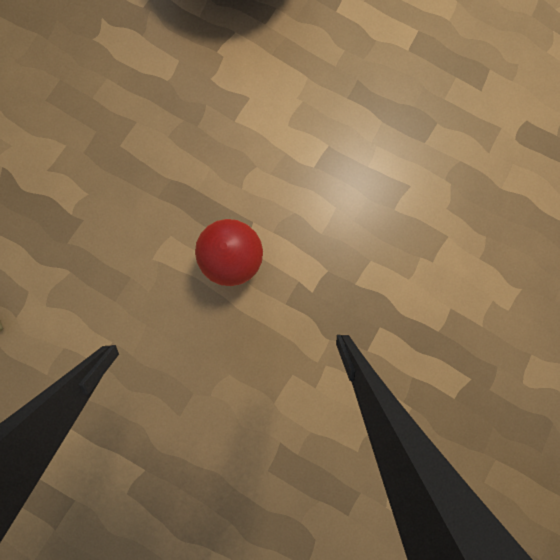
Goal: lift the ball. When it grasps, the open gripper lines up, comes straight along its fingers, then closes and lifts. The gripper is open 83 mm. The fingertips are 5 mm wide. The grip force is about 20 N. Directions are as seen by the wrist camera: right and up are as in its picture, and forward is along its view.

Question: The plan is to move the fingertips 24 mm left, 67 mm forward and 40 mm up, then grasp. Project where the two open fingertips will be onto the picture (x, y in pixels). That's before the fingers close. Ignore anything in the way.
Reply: [147, 258] and [276, 254]

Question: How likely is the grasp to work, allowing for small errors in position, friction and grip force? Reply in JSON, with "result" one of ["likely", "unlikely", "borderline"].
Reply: {"result": "likely"}

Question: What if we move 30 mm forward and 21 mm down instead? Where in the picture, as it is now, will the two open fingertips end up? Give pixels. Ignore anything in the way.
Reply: [156, 374] and [322, 366]

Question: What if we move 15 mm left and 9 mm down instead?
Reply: [79, 372] and [298, 362]
